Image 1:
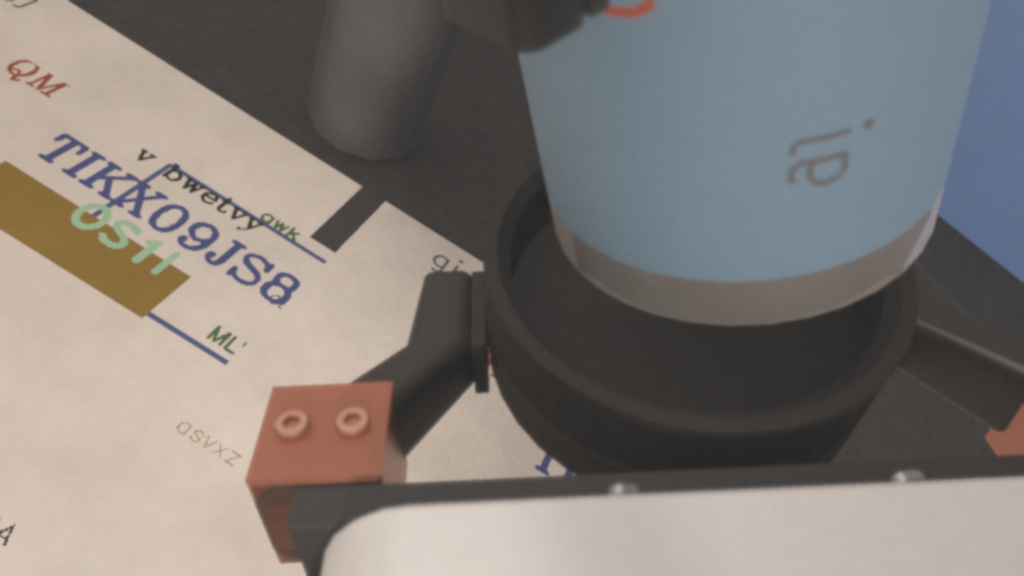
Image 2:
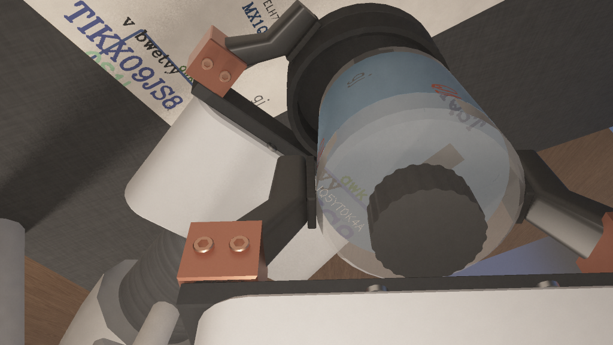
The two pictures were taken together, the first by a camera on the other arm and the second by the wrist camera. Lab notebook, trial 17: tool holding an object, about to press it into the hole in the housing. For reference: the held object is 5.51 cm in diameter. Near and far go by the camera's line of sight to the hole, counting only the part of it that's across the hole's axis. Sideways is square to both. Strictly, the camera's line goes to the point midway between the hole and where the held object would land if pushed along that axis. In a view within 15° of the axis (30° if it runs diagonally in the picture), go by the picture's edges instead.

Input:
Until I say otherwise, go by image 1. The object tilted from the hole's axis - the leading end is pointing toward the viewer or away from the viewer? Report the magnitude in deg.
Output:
toward, 1°
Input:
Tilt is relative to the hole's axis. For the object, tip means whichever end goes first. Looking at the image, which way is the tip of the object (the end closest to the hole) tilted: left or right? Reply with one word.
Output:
right
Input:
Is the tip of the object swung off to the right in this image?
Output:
Yes.
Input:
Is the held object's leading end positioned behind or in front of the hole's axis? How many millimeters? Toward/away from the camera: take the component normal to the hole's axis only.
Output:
behind, 6 mm
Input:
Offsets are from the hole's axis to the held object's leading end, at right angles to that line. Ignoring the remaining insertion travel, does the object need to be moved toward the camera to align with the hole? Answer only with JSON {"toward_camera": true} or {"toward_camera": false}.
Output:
{"toward_camera": true}
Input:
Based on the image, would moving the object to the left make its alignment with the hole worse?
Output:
No
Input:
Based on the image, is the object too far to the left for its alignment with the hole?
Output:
No
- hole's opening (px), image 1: x=693, y=246
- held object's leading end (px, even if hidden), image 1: x=731, y=203
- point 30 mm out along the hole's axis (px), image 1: x=734, y=79
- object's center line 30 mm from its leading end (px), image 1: x=732, y=16
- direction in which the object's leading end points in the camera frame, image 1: [0.20, 0.71, 0.67]
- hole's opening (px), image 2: x=369, y=106
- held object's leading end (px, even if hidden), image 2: x=388, y=115
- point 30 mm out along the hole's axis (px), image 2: x=381, y=152
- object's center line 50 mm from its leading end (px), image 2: x=409, y=180
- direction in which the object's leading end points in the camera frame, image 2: [0.04, -0.49, 0.87]
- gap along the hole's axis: 5 mm
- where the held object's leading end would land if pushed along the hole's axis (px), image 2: x=386, y=108
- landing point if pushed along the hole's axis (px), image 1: x=724, y=228
